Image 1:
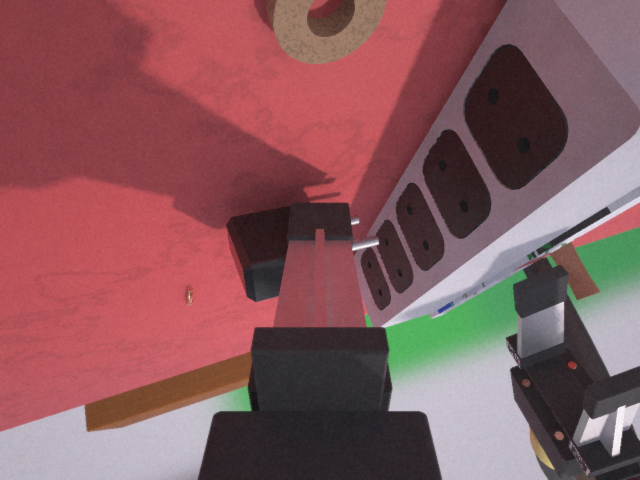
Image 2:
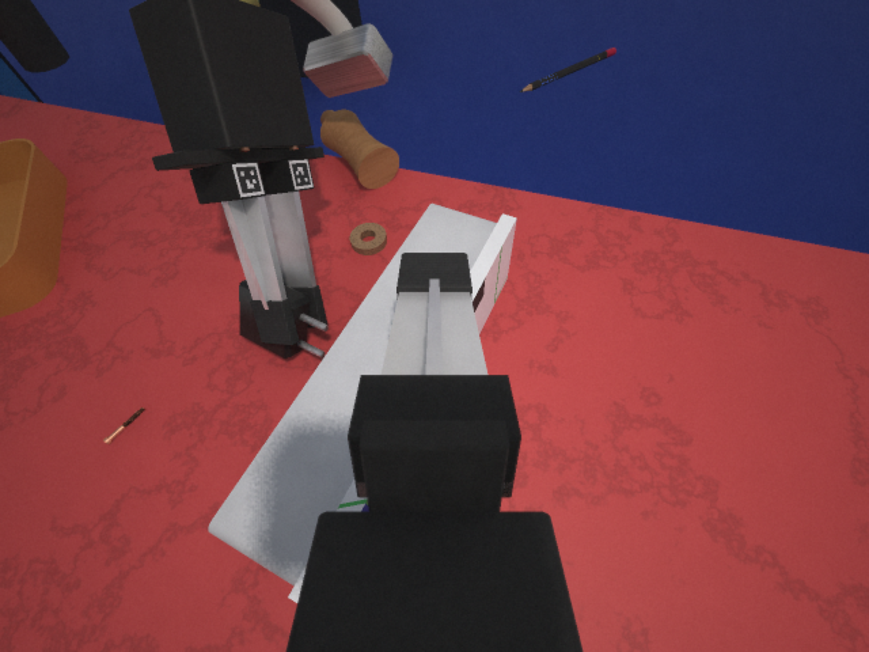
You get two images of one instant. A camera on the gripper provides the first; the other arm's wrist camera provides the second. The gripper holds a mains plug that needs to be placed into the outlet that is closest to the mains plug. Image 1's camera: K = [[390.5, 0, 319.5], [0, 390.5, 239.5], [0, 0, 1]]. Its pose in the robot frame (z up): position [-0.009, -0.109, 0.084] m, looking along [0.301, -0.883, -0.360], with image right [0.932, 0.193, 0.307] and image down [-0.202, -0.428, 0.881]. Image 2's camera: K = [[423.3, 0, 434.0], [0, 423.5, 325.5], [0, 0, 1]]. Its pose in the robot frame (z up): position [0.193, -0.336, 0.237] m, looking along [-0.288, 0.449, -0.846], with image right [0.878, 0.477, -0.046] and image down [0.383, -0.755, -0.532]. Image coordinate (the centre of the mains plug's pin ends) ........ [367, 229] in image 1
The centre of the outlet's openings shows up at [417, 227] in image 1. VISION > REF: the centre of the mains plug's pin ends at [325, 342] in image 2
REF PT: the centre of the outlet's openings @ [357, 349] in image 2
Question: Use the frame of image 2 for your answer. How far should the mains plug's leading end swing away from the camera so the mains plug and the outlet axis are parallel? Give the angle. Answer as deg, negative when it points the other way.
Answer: 0
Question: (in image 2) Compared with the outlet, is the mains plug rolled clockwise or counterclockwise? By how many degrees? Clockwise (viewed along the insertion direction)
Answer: Counterclockwise, 32 deg
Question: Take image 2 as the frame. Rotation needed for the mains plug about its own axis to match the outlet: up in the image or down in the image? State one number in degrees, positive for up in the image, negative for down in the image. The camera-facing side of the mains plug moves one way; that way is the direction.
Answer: -32
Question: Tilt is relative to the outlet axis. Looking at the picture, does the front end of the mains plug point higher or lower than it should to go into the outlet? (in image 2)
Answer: lower
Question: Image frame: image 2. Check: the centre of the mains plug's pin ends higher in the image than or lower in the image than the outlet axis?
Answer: Lower
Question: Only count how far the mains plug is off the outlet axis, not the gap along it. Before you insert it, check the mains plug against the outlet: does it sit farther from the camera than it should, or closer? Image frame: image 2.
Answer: Farther
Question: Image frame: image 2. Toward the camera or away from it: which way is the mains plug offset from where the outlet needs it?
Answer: Away
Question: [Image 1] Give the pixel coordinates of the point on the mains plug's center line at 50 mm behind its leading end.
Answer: [261, 253]
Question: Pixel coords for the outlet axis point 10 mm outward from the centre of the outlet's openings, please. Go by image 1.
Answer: [398, 232]
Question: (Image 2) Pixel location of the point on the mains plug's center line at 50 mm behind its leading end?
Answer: [261, 310]
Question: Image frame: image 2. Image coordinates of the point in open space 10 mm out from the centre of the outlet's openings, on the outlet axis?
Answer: [342, 343]
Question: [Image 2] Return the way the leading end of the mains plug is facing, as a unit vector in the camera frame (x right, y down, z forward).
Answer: [0.88, 0.39, -0.28]
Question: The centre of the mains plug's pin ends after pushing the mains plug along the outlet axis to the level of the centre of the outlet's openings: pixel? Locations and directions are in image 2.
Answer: [358, 356]
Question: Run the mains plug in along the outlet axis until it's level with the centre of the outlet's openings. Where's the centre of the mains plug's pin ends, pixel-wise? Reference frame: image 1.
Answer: [411, 218]
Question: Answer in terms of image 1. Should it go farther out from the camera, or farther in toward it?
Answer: Farther in toward the camera, 3.5 mm.
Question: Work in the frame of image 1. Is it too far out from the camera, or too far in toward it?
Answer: Too far out from the camera, 3.5 mm.
